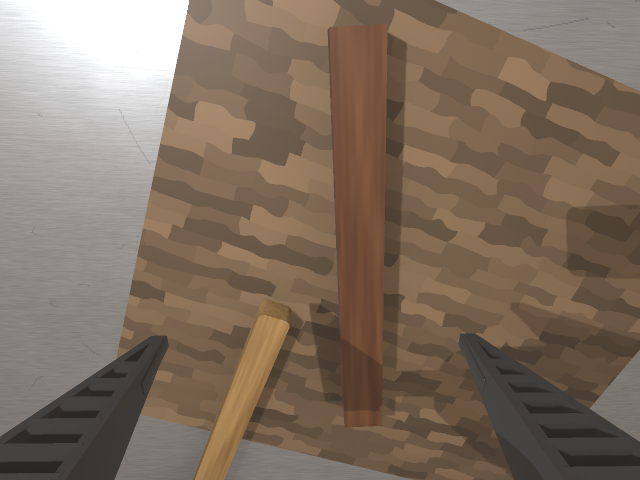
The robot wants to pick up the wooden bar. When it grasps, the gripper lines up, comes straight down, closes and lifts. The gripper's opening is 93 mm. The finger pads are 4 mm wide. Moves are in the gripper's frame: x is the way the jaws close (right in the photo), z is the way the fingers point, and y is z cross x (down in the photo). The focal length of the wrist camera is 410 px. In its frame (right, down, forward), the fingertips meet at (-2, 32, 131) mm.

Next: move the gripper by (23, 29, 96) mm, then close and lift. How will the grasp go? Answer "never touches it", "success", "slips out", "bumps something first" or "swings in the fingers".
success
